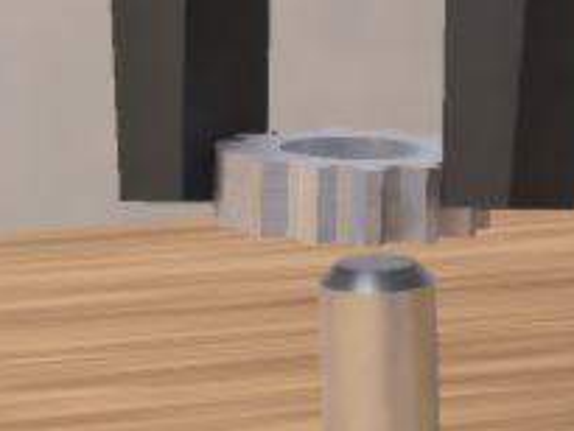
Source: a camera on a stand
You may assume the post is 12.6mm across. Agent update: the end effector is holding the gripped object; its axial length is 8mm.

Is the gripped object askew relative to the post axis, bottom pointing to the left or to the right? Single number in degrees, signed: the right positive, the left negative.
-3

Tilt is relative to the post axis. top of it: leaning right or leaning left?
right

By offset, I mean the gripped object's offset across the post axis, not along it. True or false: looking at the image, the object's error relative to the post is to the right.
False

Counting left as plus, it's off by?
3 mm

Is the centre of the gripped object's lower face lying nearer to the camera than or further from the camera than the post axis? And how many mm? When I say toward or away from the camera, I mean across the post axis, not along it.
4 mm further
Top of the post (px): [376, 261]
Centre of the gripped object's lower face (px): [351, 221]
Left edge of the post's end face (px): [336, 263]
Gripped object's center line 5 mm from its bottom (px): [352, 175]
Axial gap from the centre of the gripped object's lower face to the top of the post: 4 mm
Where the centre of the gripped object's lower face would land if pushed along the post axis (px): [352, 255]
